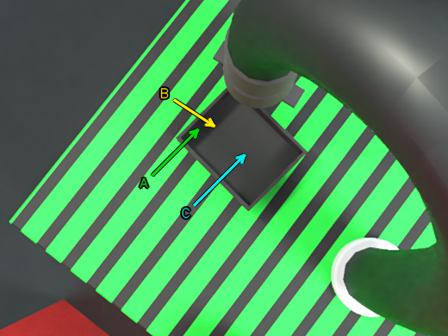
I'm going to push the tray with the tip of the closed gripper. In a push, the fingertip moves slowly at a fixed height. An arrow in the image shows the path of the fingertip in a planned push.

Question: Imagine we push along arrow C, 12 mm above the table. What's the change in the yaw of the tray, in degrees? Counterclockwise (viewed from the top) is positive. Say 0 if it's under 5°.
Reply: 14
